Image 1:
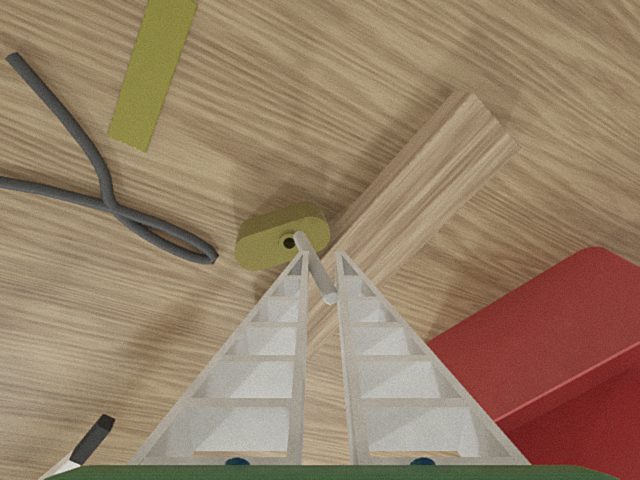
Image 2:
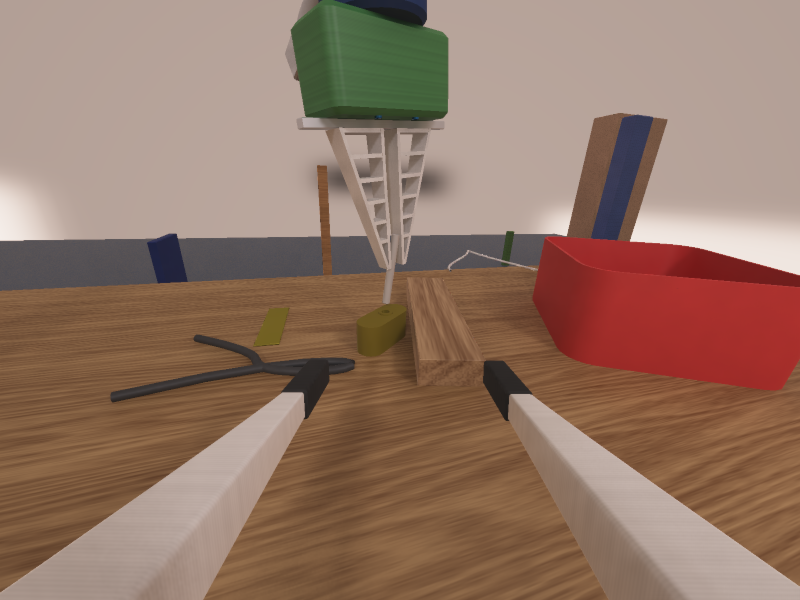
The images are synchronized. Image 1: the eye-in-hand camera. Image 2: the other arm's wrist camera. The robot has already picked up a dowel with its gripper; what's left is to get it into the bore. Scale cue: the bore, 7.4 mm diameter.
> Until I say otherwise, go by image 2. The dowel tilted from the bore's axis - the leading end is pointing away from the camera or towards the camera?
Towards
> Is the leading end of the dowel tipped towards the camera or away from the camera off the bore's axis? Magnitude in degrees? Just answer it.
5° towards
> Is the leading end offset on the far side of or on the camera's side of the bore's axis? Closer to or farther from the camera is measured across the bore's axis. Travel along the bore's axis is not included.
Far side
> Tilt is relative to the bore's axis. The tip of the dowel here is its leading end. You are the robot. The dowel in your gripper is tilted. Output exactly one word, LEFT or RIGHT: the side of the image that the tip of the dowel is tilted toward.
LEFT
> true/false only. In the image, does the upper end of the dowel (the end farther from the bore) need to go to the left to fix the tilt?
true
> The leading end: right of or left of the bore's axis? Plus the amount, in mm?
0 mm
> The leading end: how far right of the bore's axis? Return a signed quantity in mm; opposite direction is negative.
0
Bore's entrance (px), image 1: (289, 243)
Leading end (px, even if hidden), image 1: (299, 236)
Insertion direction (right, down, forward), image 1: [-0.12, -0.43, 0.89]
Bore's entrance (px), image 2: (385, 311)
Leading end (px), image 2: (385, 303)
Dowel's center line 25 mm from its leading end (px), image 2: (389, 276)
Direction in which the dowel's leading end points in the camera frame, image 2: [-0.15, 0.95, 0.27]
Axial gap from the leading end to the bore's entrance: 4 mm
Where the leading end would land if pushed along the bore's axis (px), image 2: (385, 307)
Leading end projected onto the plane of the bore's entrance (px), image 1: (298, 232)
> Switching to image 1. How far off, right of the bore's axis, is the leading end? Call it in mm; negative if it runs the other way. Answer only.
6
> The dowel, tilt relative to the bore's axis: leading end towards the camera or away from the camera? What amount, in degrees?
1° towards
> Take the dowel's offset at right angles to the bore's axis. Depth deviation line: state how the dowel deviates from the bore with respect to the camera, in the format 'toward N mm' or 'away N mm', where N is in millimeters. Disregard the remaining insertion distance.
toward 6 mm
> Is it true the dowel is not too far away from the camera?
Yes
